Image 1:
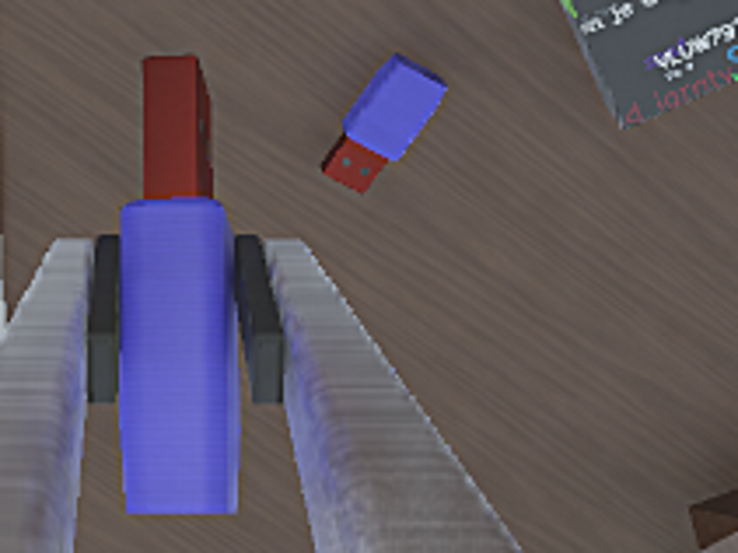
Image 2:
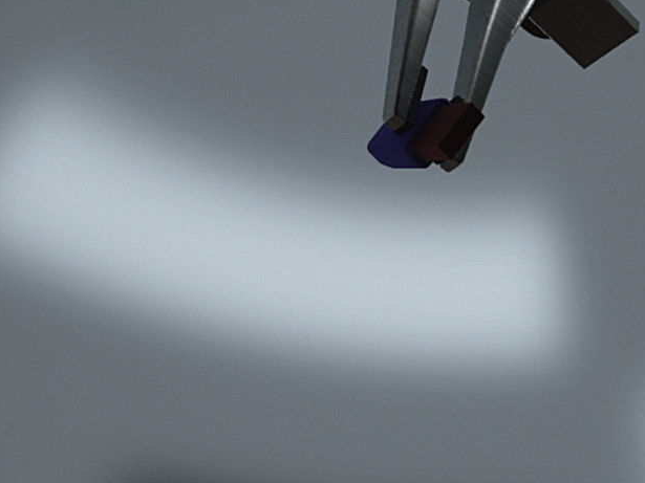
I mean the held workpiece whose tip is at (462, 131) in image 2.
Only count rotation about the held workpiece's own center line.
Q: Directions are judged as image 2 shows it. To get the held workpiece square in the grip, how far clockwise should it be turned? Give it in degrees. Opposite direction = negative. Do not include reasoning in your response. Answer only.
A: -8

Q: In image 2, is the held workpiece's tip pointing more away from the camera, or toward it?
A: Toward

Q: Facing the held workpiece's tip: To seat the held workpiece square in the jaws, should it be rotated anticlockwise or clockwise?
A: Anticlockwise
